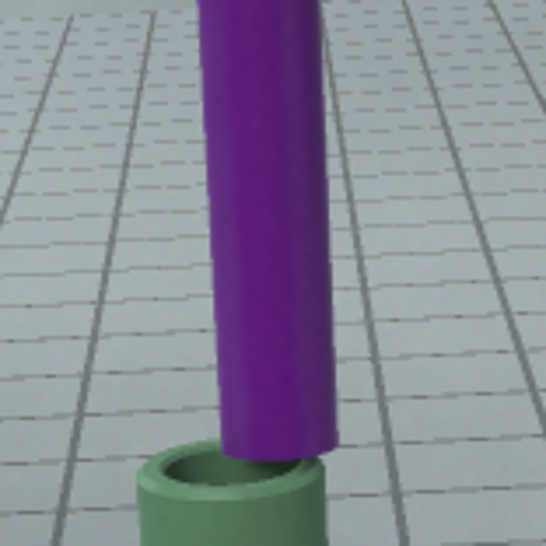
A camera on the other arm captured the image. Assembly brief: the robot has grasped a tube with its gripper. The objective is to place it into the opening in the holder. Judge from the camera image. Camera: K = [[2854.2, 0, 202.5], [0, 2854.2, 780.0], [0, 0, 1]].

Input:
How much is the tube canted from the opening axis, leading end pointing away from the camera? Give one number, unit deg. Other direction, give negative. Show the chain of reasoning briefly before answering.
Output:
Leading end at (280, 447)
20 mm back along its center line: (261, 59)
If it were straight, that would be at (260, 64)
The difference has a component of 6.0 px farther from the camera
At about 3.43 px/mm, that's 6.0 / 3.43 = 1.7 mm
Its upper end leans asin(1.7 / 20) = 5° that way, so its leading end points closer to the camera
Final answer: -5
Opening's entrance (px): (229, 463)
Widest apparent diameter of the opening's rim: 131 px
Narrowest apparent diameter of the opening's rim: 40 px
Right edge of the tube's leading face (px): (339, 444)
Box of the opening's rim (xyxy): [164, 443, 295, 484]
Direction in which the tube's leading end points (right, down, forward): [0.06, 0.95, 0.32]
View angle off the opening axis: 73°
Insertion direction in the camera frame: [0.06, 0.91, 0.40]
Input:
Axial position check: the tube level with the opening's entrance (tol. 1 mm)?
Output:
Yes
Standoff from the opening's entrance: 0.4 mm
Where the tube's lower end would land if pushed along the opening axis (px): (280, 454)
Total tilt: 5°
